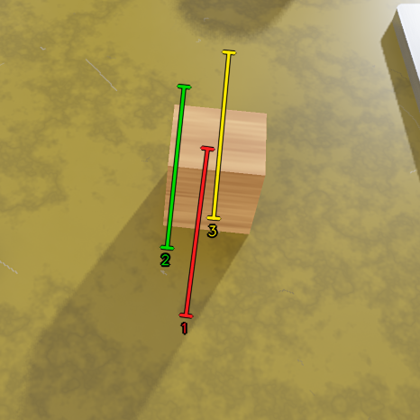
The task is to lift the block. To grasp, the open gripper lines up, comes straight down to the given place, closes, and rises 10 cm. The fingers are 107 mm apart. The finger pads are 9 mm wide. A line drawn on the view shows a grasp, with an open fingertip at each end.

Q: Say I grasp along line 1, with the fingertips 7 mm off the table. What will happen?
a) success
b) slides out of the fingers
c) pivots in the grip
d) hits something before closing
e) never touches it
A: a
